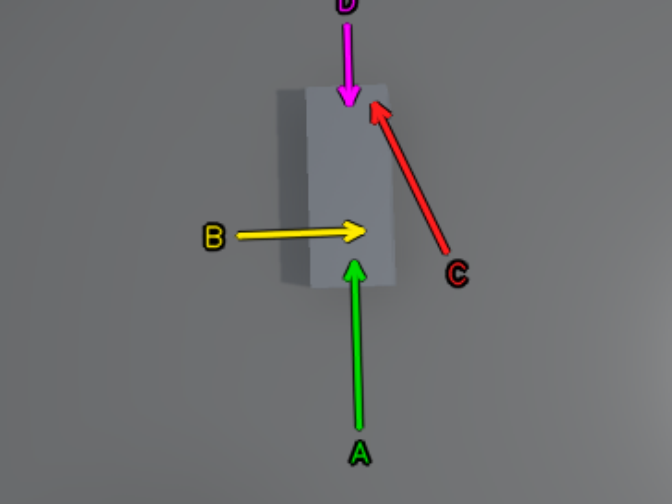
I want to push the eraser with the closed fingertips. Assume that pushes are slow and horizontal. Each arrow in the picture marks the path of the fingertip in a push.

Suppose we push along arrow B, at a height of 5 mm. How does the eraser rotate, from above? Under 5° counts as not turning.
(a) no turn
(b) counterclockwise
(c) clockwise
b
